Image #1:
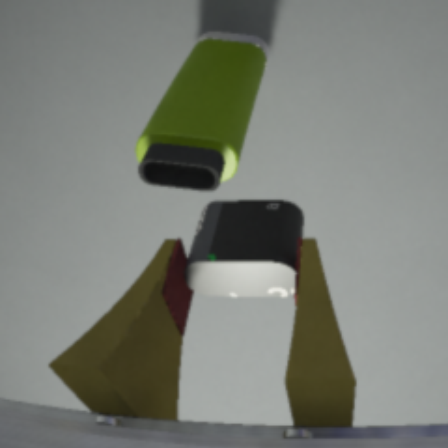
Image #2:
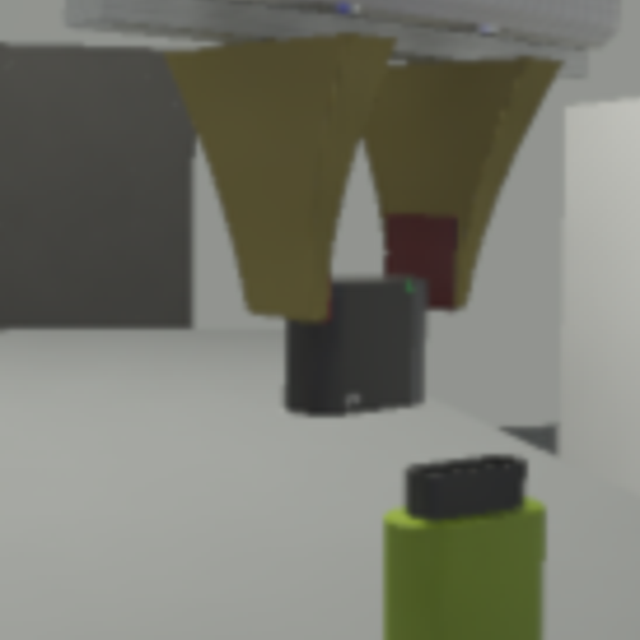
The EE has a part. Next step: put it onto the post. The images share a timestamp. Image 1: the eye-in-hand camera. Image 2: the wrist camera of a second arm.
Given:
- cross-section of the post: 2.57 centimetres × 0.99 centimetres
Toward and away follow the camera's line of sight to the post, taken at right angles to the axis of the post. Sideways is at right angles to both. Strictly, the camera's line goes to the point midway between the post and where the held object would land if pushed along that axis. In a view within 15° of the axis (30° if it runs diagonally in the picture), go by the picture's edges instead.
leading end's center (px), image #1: (252, 217)
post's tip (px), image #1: (178, 175)
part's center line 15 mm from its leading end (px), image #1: (244, 257)
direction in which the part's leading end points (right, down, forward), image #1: [0.01, -0.74, 0.67]
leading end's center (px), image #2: (355, 406)
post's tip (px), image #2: (467, 464)
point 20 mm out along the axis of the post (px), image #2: (468, 359)
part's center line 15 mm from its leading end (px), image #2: (357, 322)
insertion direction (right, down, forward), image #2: [-0.02, 1.00, 0.03]
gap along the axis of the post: 0.013 m
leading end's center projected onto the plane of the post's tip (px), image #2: (355, 477)
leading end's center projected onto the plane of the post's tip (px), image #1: (257, 187)
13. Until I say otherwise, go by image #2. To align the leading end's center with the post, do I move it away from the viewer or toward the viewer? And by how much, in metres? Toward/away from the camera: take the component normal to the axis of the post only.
0.013 m away
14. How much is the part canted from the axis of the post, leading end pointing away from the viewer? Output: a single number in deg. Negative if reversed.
-0.1
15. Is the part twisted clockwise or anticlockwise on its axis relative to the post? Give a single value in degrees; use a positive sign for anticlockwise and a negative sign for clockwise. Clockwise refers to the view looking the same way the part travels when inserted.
11.1
